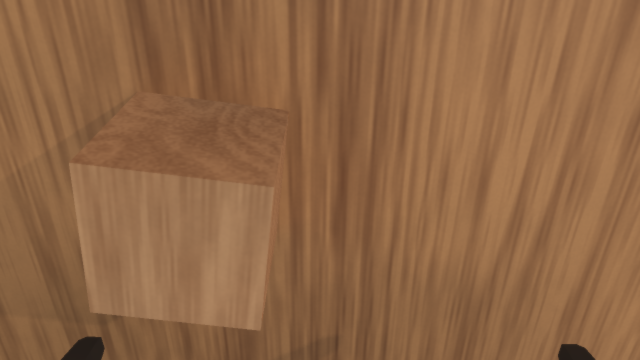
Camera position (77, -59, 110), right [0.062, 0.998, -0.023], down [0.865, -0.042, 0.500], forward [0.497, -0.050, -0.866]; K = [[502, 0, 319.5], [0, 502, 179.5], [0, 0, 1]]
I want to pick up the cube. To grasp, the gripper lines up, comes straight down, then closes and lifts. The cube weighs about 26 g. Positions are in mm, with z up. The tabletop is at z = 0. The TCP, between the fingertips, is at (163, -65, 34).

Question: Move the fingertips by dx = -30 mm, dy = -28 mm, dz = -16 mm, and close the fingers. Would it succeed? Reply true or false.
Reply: true
